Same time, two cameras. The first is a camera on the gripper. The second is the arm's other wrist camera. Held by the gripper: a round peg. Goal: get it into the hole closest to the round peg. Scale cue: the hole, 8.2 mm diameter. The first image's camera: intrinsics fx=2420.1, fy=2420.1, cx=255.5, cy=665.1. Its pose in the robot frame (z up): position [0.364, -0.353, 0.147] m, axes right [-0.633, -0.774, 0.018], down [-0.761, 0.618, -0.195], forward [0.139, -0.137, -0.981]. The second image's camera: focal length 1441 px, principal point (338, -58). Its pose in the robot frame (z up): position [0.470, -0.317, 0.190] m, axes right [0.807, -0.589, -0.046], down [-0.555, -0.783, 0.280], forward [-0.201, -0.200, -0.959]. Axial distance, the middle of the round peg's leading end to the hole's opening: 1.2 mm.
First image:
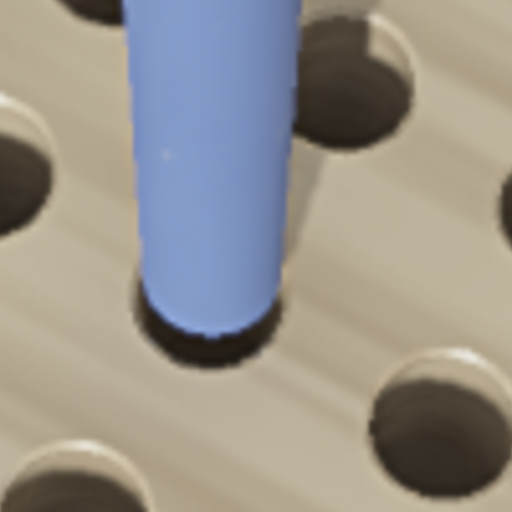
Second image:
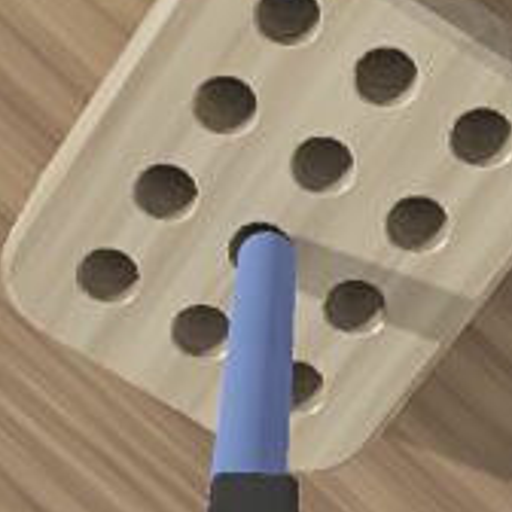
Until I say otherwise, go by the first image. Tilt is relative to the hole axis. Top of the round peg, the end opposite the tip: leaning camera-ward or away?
Away
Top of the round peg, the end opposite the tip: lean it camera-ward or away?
Camera-ward
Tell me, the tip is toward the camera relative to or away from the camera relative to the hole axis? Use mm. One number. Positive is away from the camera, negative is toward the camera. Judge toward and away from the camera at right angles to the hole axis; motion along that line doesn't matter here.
+0.9
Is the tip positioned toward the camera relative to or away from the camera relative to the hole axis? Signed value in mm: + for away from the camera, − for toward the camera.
+0.9
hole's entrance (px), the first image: (210, 295)
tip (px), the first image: (211, 271)
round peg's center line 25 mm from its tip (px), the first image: (212, 49)
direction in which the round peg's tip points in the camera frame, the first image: [-0.02, 0.25, 0.97]
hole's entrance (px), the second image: (261, 251)
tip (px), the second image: (267, 257)
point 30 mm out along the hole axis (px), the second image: (235, 380)
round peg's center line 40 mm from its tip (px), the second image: (252, 444)
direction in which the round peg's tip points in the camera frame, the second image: [-0.01, -0.28, 0.96]
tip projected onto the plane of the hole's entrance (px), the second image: (268, 252)
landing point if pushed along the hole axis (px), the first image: (211, 279)
